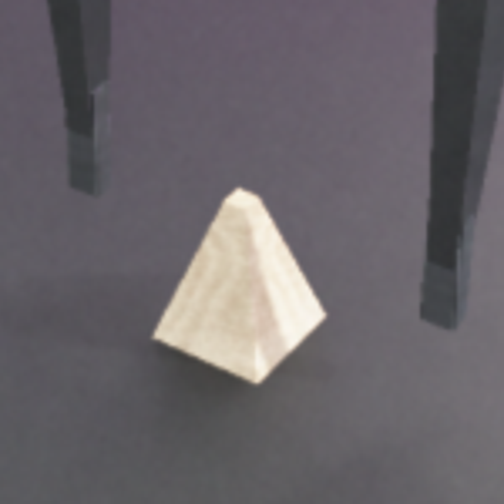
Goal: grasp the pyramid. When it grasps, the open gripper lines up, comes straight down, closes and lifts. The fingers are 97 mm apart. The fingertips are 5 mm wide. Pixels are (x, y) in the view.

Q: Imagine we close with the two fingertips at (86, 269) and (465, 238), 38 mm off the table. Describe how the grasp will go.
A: The fingers miss it, and close on air.
